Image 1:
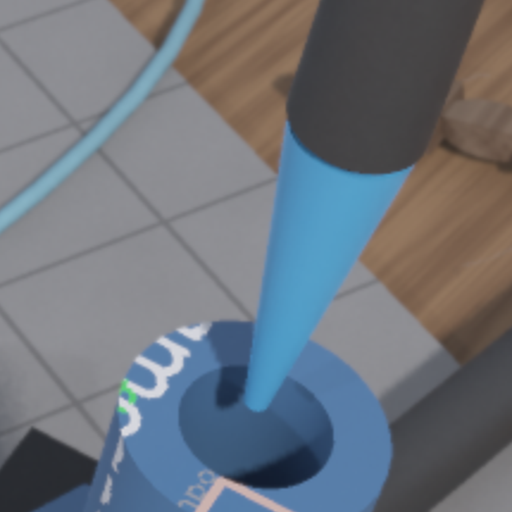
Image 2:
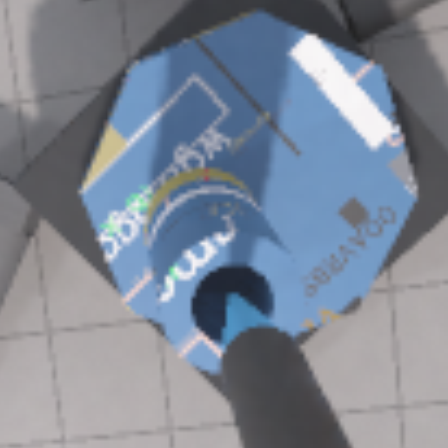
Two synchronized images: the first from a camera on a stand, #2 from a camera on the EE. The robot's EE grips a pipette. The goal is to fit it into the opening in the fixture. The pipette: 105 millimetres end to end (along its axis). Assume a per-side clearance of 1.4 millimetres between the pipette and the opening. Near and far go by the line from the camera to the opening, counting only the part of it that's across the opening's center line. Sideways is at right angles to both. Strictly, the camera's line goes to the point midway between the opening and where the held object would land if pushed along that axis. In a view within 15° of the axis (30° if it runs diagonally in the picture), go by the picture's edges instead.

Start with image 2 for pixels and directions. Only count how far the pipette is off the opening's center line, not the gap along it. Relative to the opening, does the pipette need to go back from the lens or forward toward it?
Back from the lens, 1.2 mm.
